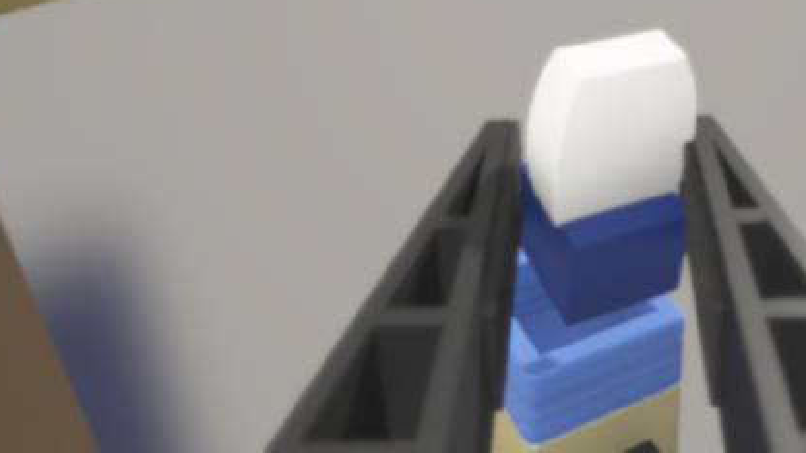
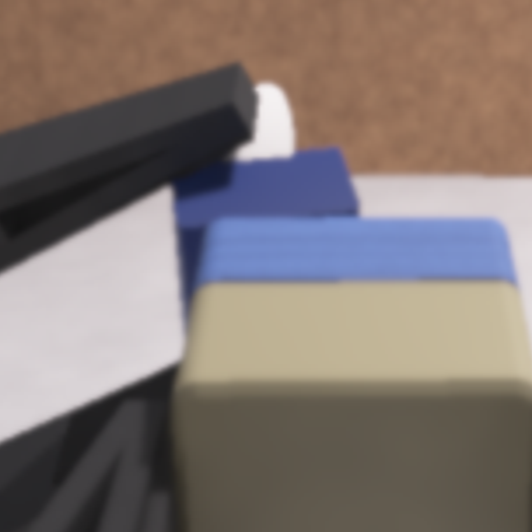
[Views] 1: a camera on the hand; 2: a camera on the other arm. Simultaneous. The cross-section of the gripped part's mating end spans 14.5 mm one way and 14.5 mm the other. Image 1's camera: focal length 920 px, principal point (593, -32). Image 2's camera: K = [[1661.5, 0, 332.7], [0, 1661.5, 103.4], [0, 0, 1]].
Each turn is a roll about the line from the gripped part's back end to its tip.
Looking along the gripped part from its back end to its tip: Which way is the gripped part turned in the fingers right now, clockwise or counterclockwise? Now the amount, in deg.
26° counterclockwise
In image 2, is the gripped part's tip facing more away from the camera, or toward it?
toward
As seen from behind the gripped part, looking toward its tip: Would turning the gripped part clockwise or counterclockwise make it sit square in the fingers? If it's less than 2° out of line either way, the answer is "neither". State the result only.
clockwise
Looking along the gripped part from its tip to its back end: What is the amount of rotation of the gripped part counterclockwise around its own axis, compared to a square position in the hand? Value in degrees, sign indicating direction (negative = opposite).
-26
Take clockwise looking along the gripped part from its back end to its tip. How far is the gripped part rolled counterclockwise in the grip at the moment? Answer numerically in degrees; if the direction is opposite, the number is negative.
26
